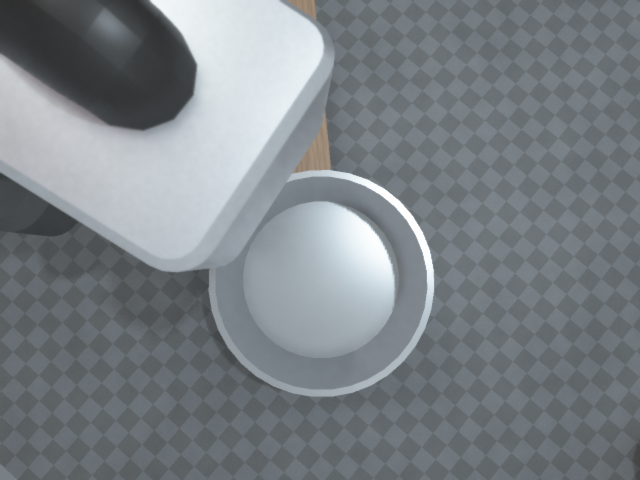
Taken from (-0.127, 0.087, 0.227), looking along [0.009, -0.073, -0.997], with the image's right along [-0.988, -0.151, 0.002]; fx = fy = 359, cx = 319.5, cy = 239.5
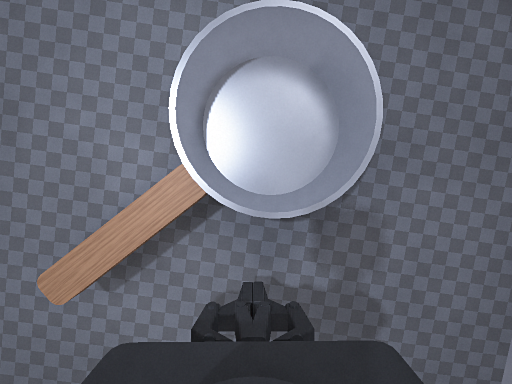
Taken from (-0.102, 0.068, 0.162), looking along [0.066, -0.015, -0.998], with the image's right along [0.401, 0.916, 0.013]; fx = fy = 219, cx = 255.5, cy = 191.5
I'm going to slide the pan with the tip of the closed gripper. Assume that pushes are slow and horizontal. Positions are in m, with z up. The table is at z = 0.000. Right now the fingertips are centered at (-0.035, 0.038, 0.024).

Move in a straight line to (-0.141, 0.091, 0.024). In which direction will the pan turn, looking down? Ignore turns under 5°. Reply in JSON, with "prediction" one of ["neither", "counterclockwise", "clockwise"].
{"prediction": "neither"}
